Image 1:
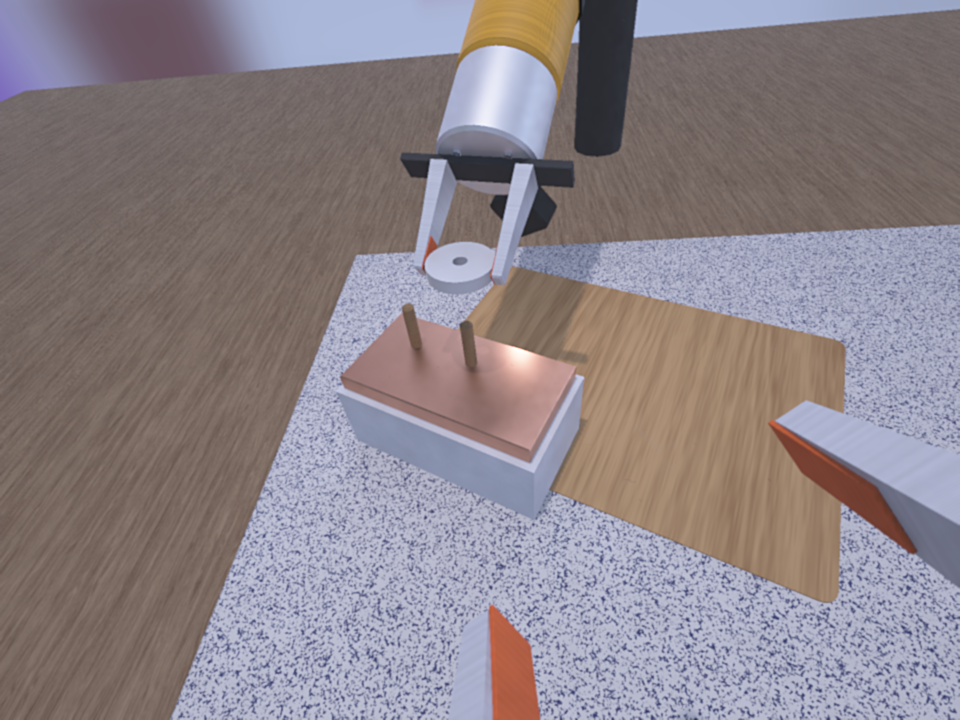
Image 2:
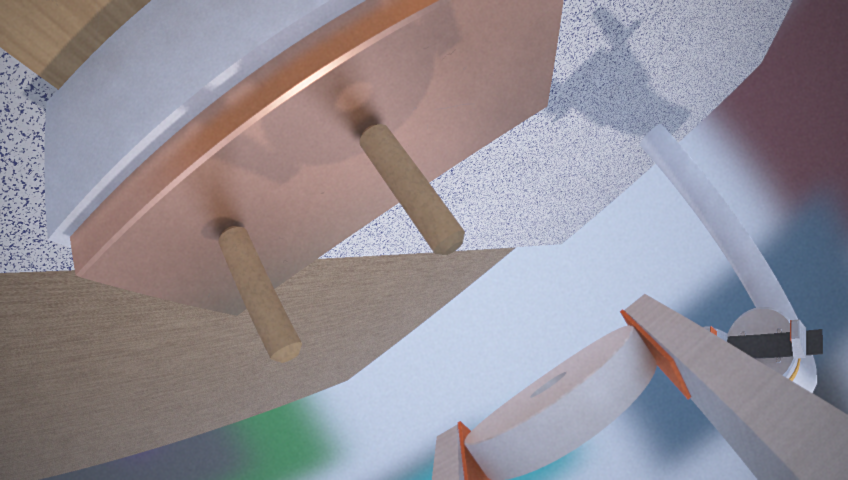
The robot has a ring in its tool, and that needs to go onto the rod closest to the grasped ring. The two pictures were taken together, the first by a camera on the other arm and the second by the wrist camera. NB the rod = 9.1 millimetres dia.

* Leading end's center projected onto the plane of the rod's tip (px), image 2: (451, 245)
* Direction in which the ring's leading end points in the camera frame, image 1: [0.08, 0.70, 0.70]
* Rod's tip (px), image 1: (465, 322)
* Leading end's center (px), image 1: (461, 273)
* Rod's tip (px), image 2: (453, 248)
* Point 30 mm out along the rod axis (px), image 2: (526, 353)
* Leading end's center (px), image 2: (548, 384)
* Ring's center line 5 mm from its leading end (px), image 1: (460, 266)
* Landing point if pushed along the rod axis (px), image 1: (467, 319)
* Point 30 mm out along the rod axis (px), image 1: (460, 287)
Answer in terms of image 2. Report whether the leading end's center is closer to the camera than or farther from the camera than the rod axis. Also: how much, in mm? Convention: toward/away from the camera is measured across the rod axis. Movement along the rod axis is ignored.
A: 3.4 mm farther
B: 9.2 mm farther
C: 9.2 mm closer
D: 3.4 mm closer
D
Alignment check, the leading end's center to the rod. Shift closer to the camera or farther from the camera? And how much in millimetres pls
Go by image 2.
Farther, 3.4 mm
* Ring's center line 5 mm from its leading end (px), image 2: (560, 402)
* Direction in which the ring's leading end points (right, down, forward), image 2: [-0.54, -0.78, 0.31]
